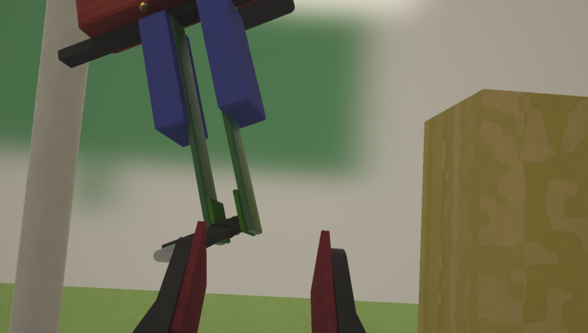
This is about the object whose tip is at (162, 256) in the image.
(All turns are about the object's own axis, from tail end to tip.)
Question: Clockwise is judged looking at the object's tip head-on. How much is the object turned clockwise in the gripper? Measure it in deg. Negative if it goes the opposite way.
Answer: 19

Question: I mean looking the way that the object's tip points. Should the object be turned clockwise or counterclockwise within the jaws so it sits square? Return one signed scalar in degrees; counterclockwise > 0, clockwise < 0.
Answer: -19

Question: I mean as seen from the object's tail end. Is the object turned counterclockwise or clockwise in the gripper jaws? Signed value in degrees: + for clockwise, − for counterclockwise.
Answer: -19
